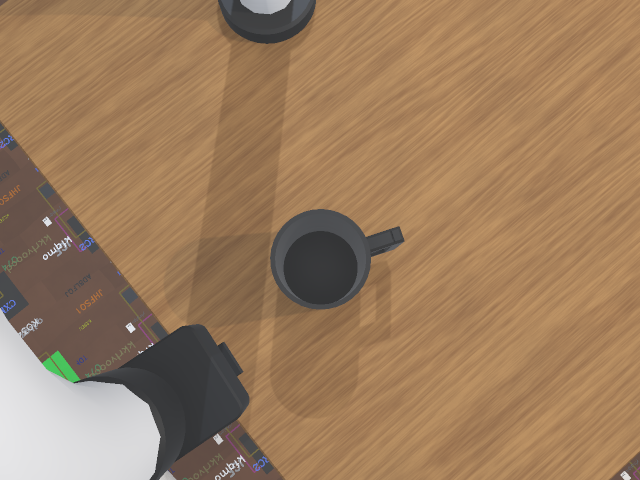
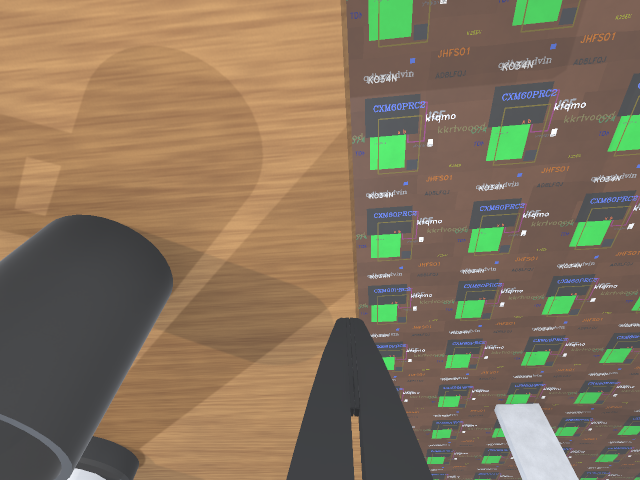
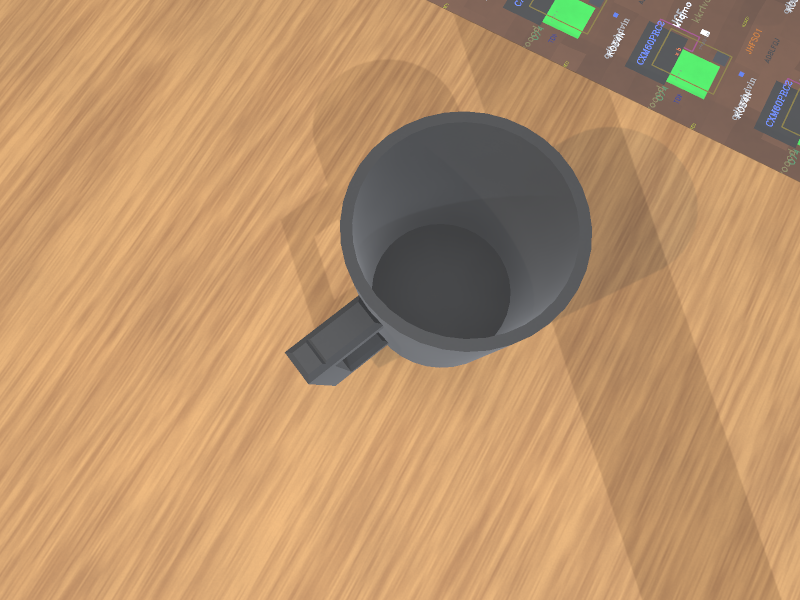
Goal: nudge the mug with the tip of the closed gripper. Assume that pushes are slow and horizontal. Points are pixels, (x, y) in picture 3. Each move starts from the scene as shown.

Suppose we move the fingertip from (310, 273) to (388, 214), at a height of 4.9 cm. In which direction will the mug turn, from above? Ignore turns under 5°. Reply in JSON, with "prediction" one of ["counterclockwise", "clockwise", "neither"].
{"prediction": "clockwise"}

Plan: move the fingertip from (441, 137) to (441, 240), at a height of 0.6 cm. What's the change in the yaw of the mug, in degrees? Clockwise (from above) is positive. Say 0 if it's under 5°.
0

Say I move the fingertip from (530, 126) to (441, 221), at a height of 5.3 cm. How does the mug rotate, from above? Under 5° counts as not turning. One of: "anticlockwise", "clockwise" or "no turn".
anticlockwise

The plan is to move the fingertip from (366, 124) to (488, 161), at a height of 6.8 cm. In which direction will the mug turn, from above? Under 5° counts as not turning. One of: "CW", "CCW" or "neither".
CW

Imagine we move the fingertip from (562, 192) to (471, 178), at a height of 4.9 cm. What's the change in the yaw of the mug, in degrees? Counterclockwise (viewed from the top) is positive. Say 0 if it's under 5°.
31
